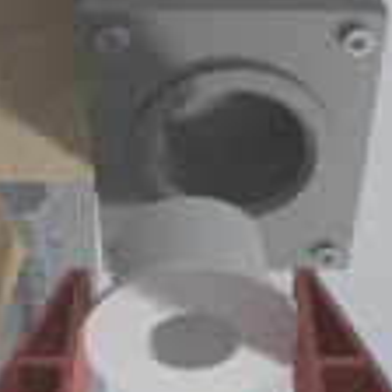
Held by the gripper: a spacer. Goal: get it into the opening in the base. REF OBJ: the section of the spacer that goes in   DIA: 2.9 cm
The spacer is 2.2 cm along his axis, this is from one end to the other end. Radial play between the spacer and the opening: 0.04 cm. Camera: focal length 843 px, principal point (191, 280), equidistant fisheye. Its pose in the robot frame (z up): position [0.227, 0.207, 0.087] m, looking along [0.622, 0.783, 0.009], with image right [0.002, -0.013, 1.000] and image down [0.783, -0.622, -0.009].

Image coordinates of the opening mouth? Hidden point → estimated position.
(233, 158)

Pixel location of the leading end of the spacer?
(187, 250)

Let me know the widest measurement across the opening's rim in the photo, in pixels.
149 px

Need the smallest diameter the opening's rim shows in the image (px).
117 px

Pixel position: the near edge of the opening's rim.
(231, 95)

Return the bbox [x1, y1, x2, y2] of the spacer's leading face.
[113, 196, 261, 298]

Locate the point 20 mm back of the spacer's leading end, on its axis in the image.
(192, 332)

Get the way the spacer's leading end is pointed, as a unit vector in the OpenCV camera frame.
[-0.04, -0.75, 0.66]

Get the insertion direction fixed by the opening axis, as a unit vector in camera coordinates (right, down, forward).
[-0.01, -0.72, 0.70]

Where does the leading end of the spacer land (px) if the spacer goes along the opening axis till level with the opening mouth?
(187, 202)

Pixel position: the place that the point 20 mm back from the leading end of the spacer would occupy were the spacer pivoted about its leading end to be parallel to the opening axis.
(189, 328)

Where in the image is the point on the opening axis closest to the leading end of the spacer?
(236, 205)

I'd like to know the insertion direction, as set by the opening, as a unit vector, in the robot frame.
[-0.13, 0.99, 0.00]

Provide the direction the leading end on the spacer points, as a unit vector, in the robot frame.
[-0.18, 0.98, -0.03]

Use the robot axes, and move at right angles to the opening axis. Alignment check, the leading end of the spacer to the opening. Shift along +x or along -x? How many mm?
-x, 11.5 mm

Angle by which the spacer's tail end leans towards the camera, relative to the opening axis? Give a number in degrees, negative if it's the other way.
-3

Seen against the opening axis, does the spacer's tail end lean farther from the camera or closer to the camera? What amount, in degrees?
Farther, 3°

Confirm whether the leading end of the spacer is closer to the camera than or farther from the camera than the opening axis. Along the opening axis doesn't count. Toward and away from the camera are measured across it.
Farther

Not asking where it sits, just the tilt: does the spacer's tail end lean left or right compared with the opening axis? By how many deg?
Right, 1°

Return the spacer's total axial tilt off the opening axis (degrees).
3°
